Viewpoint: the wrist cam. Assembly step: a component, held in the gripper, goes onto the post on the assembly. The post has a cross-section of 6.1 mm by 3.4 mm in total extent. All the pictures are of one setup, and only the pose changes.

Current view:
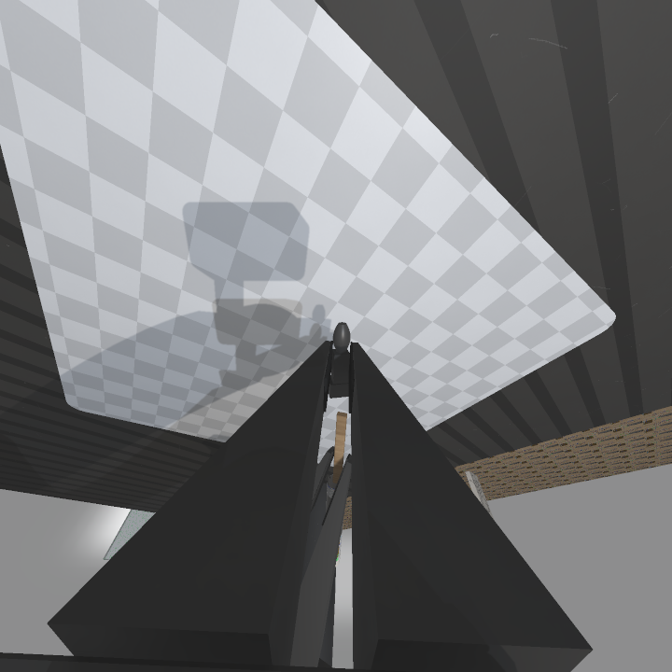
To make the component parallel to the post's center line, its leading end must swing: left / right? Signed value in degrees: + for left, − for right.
1
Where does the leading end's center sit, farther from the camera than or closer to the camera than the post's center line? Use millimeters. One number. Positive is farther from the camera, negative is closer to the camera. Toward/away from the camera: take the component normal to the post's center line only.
-1.5
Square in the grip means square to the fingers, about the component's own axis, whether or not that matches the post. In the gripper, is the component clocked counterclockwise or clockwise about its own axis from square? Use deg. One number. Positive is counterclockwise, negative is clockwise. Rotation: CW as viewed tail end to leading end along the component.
13
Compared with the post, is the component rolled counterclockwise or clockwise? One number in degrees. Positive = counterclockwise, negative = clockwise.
24
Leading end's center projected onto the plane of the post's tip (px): (337, 415)

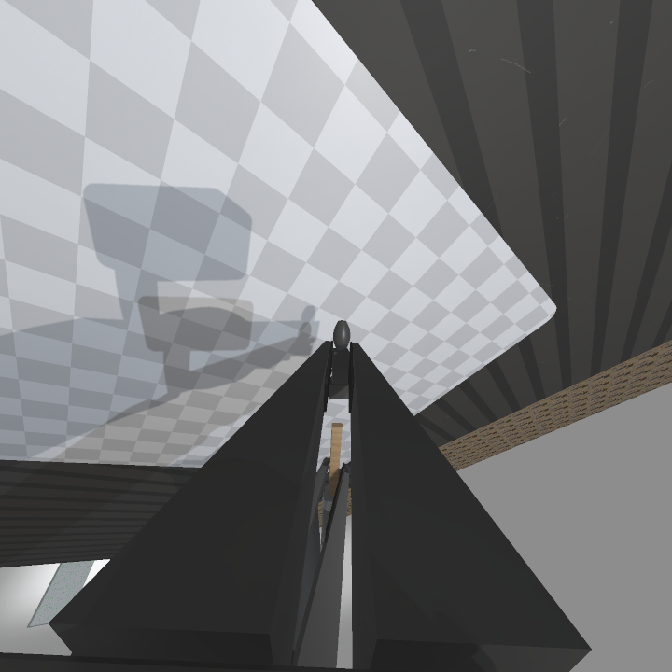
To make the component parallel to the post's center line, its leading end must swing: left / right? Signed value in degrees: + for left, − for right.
1
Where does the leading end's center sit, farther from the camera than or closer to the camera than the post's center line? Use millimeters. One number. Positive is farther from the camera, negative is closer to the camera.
1.2
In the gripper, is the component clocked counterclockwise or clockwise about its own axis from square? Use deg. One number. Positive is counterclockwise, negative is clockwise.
9
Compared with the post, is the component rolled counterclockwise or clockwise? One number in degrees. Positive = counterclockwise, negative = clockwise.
9
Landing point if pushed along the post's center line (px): (337, 423)

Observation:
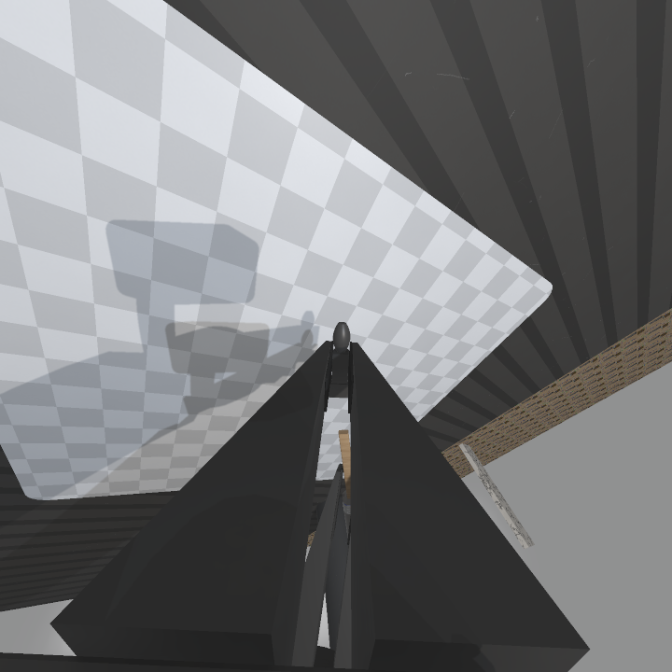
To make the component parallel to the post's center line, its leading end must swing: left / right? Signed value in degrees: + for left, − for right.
-8
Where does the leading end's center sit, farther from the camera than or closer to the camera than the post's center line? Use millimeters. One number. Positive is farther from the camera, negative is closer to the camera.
-1.3
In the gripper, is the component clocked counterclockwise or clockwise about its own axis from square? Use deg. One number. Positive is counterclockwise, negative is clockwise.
0
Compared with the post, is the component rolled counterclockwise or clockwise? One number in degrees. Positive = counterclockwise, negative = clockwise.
0
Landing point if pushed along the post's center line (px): (344, 433)

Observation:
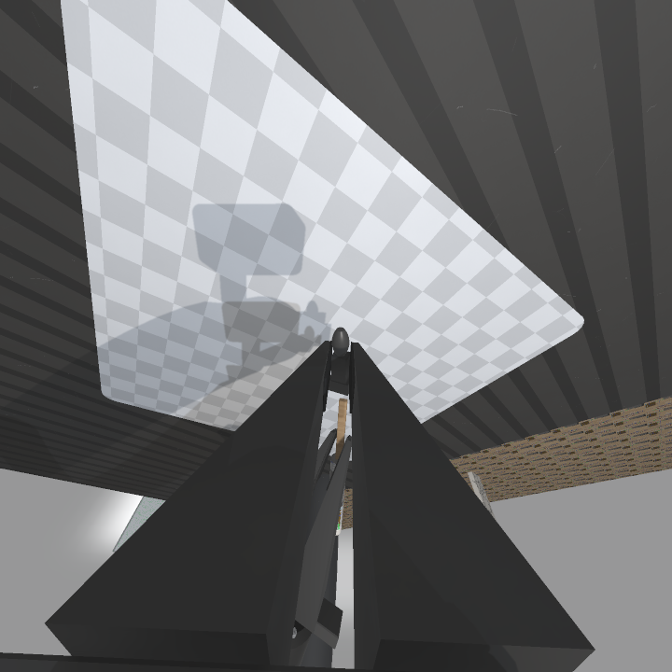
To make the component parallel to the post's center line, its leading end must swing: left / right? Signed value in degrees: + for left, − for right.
3
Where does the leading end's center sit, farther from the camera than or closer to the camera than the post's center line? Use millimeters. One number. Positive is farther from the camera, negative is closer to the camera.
-23.1
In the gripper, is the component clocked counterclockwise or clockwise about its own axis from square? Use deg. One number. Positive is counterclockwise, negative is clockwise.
-19
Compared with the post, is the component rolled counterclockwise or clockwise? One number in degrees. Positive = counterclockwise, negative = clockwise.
-8
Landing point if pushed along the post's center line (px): (338, 422)

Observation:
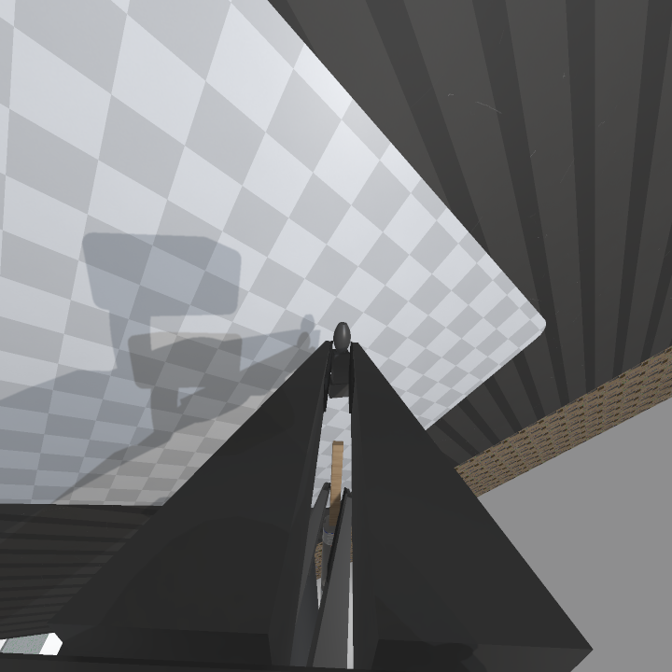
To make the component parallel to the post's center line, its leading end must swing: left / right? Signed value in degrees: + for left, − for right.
-1
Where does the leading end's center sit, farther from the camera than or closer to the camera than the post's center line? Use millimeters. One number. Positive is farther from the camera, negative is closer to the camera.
10.2
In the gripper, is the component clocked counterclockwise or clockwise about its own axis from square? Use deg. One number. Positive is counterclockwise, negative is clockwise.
14
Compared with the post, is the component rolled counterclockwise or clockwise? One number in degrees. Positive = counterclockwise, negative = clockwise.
12
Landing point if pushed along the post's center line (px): (336, 430)

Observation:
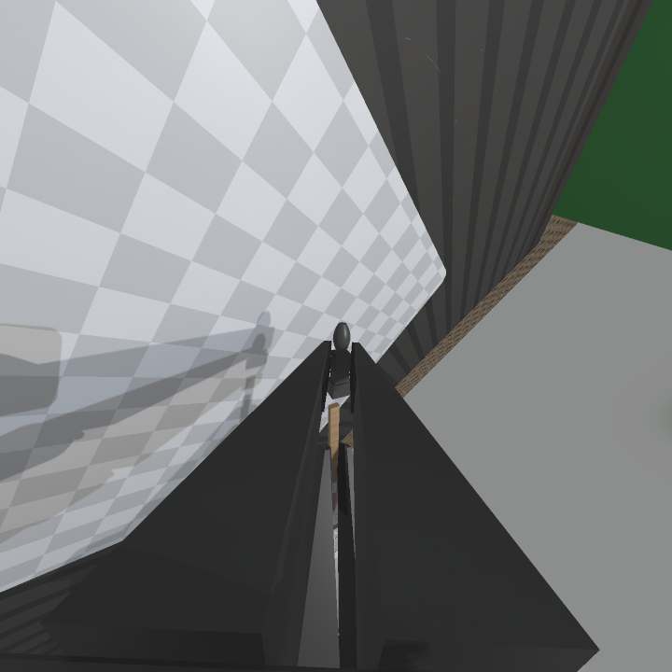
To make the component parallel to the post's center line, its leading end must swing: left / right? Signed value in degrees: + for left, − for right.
-1
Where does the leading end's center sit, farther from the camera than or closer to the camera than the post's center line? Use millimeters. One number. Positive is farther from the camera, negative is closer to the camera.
1.2
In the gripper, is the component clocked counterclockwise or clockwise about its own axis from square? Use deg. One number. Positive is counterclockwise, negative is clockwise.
26
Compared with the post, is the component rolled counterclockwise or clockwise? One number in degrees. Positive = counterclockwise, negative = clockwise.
-1
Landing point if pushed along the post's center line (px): (338, 403)

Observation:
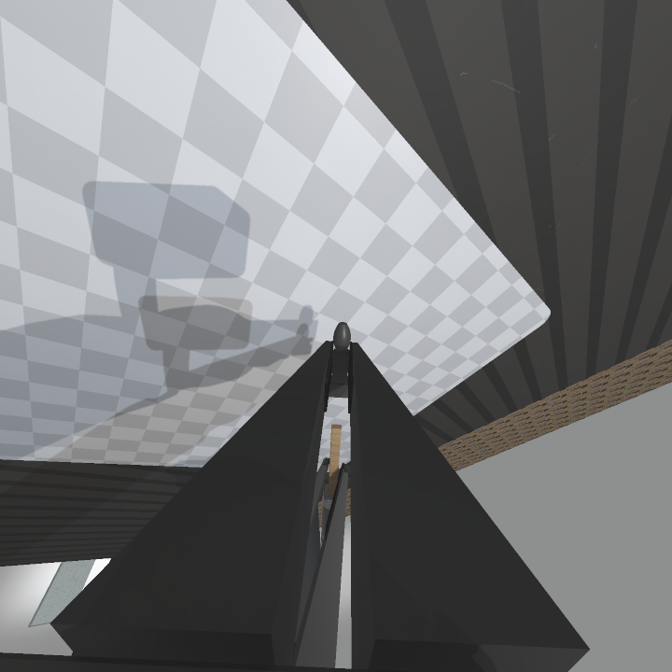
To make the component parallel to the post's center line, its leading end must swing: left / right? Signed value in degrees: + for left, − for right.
0
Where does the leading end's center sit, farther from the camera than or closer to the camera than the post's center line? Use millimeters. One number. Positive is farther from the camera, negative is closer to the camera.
0.0
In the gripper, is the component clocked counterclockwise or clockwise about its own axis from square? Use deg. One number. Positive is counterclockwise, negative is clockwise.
0
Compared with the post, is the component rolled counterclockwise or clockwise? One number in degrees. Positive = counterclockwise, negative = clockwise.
0
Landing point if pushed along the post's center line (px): (336, 426)

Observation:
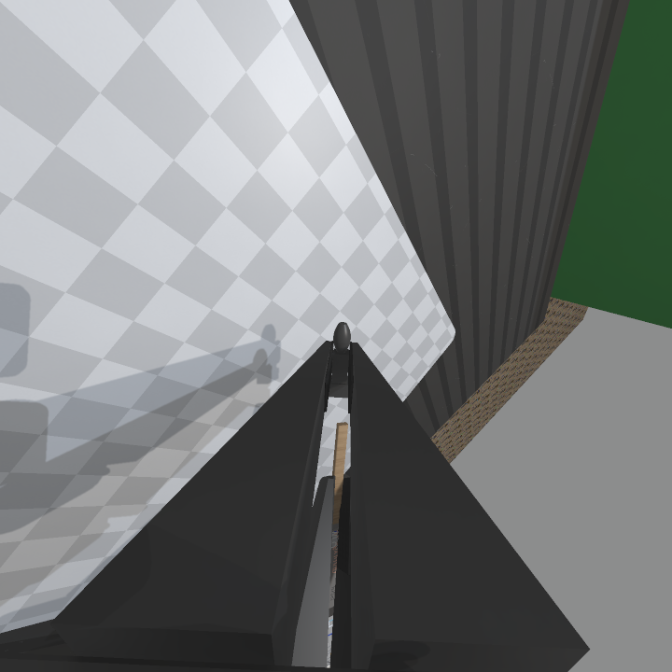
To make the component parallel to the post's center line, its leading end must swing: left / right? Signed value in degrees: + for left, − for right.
1
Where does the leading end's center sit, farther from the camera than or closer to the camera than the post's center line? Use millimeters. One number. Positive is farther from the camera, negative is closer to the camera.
3.6
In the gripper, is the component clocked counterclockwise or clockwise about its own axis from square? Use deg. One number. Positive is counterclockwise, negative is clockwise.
0
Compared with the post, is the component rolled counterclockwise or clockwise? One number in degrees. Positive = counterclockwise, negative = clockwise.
-22
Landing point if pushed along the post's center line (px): (336, 420)
